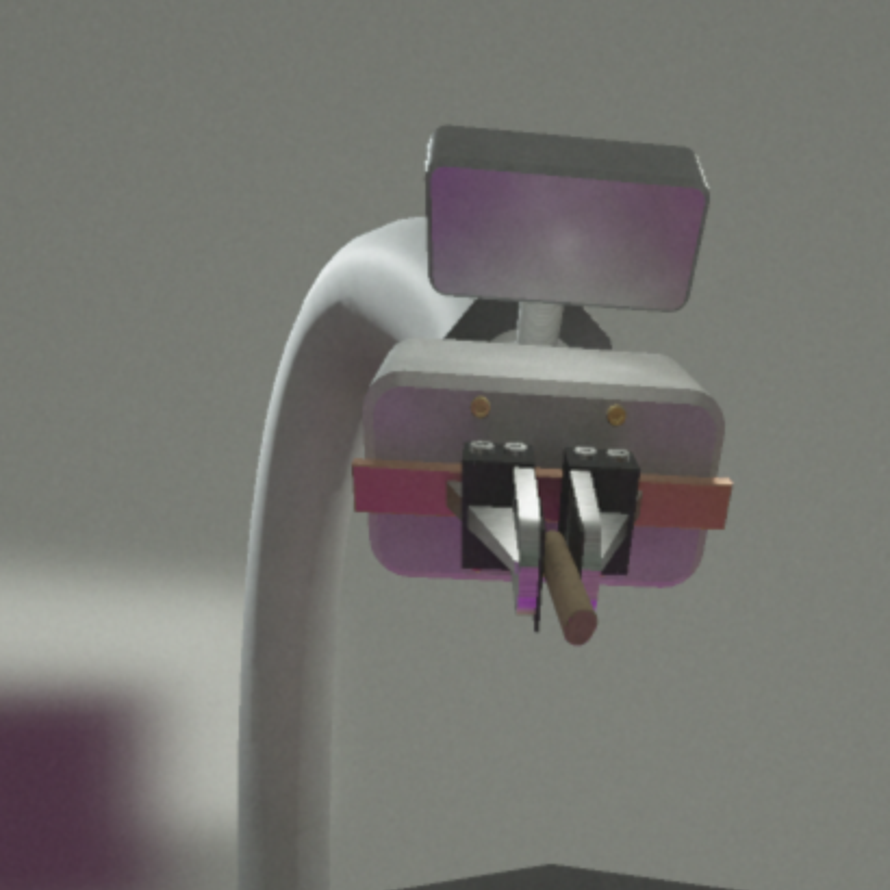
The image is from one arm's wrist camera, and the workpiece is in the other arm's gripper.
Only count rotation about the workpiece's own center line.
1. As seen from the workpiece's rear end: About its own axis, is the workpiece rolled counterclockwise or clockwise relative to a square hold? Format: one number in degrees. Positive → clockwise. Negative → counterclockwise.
-22
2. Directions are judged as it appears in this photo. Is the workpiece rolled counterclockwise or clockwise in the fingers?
clockwise
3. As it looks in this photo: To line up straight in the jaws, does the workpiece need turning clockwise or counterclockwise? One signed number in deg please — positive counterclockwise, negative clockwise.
22
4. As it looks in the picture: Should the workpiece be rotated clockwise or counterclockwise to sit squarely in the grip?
counterclockwise
